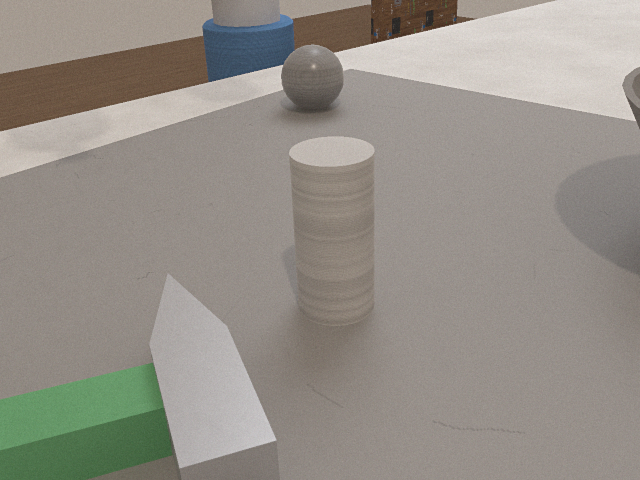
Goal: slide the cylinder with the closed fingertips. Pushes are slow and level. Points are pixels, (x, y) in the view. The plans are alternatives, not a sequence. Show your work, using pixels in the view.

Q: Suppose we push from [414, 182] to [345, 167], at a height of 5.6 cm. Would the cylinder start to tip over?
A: Center of mass: [334, 231]
The push is 5.6 cm up, and the edge of the base is 1.4 cm past the center of mass.
Tipping takes table friction over about 0.2, and most tables have more.
Answer: Yes

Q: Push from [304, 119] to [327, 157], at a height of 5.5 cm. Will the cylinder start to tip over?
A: Center of mass: [334, 231]
The push is 5.5 cm up, and the edge of the base is 1.4 cm past the center of mass.
Tipping takes table friction over about 0.3, and most tables have more.
Answer: Yes.
